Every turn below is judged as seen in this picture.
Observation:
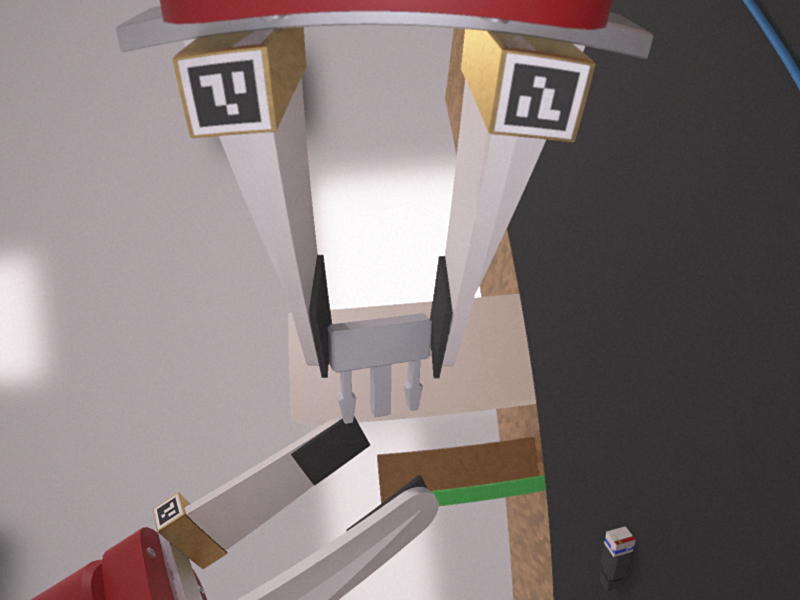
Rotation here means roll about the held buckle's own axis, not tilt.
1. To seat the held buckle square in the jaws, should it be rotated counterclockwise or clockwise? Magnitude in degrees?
clockwise, 18.5 degrees
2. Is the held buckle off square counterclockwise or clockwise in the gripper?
counterclockwise
